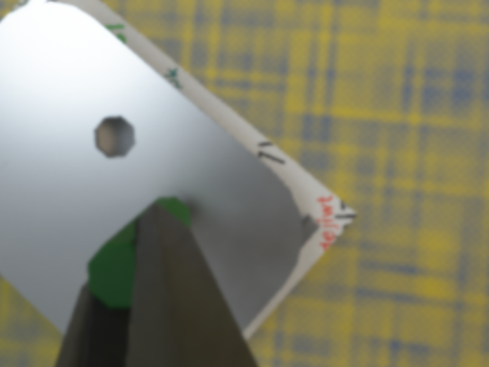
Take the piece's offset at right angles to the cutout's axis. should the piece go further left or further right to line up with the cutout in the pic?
further left

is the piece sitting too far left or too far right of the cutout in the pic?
too far right

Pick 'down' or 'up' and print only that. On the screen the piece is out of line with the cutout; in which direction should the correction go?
up

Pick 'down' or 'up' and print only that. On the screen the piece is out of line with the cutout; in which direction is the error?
down
